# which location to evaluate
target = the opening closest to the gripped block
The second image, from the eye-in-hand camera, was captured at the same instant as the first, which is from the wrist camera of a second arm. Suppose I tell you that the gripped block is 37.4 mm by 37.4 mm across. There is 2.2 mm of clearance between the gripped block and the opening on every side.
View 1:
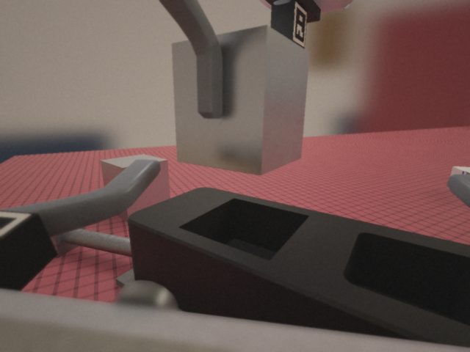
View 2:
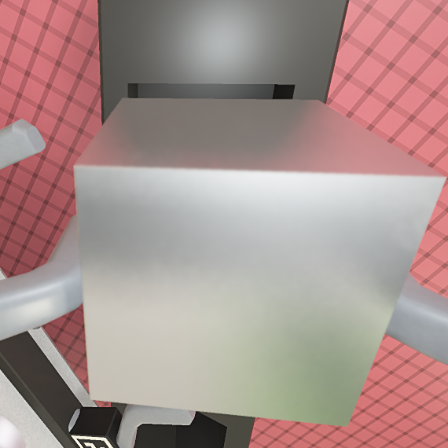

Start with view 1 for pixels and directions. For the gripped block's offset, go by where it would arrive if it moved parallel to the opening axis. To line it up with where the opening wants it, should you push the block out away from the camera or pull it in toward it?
Pull in

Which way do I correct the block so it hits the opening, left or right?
right

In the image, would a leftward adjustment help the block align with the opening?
No

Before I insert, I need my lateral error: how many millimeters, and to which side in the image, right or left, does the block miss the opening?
3 mm, left
